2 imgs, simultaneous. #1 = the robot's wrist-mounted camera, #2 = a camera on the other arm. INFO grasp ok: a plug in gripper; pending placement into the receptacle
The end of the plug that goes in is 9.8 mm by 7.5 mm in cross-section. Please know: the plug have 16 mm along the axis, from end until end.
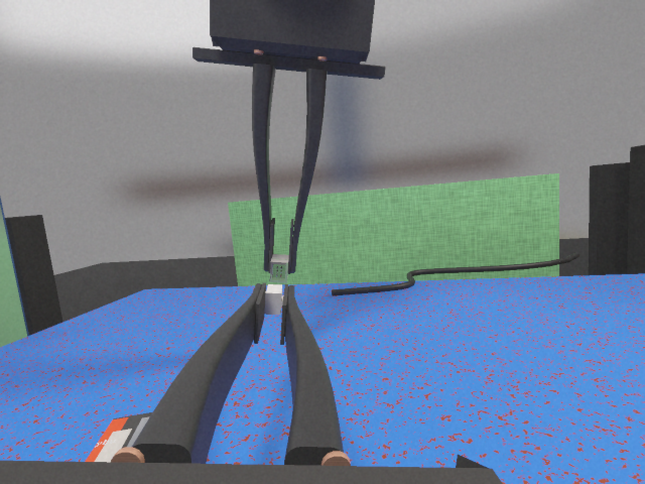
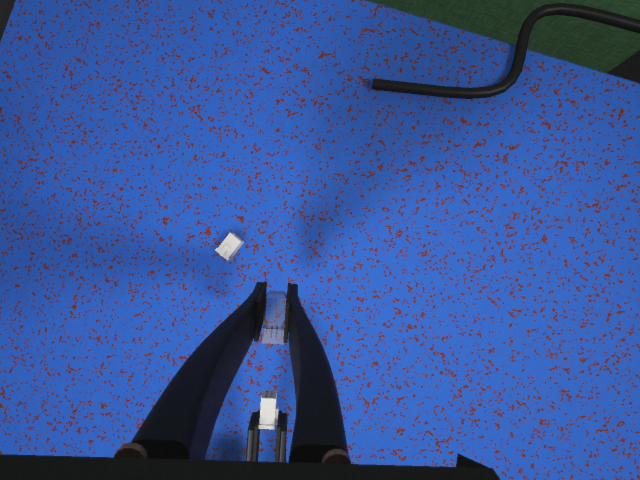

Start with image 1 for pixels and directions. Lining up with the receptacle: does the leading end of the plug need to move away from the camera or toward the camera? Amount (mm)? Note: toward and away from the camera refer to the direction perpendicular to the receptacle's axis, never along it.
toward, 4 mm
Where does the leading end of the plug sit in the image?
[274, 293]
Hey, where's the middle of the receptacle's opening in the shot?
[278, 272]
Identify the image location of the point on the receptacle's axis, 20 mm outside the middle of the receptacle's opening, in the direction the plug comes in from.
[277, 281]
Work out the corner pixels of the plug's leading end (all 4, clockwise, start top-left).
[268, 284], [282, 284], [281, 302], [267, 301]
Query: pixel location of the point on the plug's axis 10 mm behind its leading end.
[273, 299]
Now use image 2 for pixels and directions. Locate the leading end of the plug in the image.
[269, 393]
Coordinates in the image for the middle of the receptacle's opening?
[273, 339]
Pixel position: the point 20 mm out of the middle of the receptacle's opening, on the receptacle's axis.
[271, 379]
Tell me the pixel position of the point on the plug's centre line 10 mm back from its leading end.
[268, 412]
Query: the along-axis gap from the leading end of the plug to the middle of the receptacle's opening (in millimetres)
29 mm
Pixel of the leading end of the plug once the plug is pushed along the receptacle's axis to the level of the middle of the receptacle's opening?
[273, 337]
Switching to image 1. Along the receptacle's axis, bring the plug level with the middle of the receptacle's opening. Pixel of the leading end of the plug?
[277, 278]
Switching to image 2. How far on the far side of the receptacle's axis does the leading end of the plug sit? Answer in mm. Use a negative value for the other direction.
4
